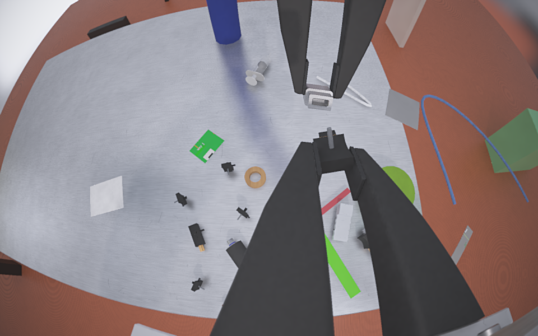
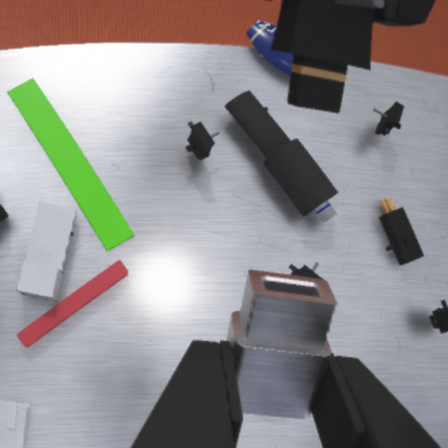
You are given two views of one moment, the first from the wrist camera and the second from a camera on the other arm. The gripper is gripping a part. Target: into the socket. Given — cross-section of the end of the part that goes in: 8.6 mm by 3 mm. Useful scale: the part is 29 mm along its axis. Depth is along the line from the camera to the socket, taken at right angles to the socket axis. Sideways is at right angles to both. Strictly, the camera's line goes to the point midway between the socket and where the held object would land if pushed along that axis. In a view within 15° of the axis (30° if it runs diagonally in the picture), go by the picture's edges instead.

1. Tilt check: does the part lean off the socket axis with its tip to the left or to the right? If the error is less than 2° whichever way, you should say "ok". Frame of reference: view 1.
ok
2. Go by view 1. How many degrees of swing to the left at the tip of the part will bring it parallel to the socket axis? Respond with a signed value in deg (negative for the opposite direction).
1
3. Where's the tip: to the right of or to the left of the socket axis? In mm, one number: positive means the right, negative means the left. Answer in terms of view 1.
-3.0
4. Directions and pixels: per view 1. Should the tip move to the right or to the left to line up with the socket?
Right
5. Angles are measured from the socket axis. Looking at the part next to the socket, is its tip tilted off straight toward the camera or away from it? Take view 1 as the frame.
Its tip is tilted off toward the camera.
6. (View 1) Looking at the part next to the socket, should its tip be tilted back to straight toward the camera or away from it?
Its tip should be tilted back away from the camera.
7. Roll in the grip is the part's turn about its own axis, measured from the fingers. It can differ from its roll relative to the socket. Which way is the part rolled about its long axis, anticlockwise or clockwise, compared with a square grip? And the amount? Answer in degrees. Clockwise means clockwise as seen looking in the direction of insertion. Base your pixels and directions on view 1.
18° anticlockwise
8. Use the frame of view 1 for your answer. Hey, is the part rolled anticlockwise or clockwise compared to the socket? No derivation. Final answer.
Anticlockwise
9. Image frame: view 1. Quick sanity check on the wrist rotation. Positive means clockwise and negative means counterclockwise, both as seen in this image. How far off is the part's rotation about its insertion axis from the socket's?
-18°
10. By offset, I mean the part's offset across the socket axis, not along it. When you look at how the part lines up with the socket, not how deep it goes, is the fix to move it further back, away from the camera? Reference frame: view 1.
No
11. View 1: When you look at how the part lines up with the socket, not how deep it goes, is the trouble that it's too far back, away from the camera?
Yes
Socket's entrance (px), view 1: [320, 102]
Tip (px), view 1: [326, 133]
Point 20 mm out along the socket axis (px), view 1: [325, 114]
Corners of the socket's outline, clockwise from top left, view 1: [313, 98], [328, 100], [327, 107], [312, 105]
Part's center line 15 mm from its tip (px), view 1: [331, 148]
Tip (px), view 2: [313, 108]
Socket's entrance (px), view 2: [292, 286]
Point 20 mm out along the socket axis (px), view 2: [317, 175]
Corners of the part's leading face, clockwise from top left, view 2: [287, 103], [329, 110], [338, 113], [296, 106]
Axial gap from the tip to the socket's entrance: 29.4 mm
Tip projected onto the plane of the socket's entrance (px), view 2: [282, 267]
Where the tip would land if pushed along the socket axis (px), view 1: [319, 113]
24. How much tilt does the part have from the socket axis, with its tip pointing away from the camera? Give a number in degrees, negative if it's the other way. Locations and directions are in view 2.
-2
